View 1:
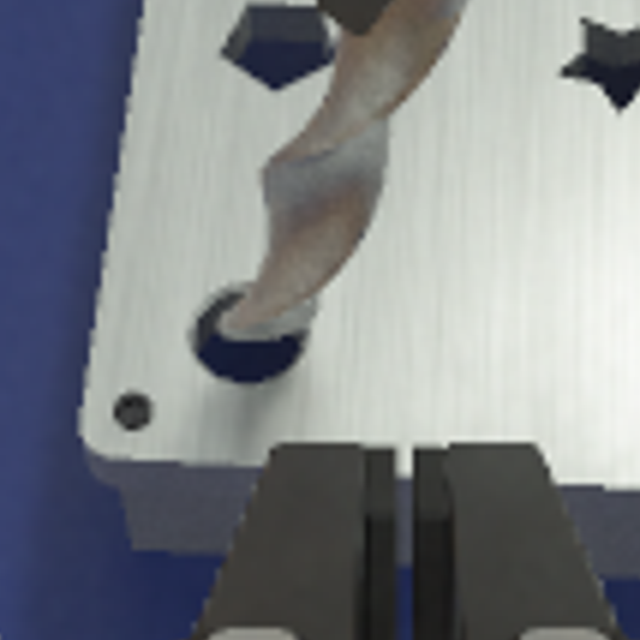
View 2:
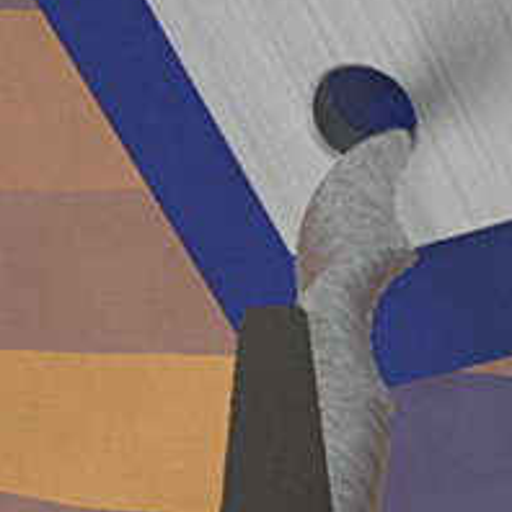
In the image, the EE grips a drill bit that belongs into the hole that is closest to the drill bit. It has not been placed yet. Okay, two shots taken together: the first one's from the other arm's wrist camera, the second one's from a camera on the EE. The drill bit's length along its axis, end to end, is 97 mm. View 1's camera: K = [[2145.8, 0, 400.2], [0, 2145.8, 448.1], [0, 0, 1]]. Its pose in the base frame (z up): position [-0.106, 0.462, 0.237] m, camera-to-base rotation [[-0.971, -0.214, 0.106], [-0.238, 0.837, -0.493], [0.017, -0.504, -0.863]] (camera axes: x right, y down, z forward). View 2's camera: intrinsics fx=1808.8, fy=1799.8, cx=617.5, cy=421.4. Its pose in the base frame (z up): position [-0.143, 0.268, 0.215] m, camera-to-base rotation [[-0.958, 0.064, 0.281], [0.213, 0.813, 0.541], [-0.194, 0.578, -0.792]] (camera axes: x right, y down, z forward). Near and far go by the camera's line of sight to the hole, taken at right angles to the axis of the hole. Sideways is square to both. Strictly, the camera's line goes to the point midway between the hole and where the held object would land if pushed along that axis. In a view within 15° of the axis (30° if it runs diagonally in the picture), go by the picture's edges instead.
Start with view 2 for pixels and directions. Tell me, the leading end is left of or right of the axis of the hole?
right
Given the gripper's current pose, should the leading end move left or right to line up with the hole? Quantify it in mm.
4 mm left
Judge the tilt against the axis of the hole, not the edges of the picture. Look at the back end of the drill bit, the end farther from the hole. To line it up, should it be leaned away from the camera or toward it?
Away
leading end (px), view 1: [268, 316]
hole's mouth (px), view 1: [248, 332]
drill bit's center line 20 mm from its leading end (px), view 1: [312, 206]
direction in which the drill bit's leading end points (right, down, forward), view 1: [-0.26, 0.47, 0.84]
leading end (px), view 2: [374, 171]
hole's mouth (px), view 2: [362, 118]
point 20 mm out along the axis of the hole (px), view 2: [301, 207]
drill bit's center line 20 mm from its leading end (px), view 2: [356, 252]
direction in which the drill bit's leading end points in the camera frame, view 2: [-0.03, -0.51, 0.86]
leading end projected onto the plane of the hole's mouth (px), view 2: [396, 136]
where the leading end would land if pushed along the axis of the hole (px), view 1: [271, 358]
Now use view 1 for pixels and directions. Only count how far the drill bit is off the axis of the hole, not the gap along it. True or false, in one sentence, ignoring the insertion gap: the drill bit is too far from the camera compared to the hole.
False, it is not too far from the camera.
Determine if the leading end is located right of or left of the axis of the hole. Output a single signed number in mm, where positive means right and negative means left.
2
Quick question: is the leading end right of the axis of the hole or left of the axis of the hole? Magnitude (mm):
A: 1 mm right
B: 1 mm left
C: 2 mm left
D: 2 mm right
D
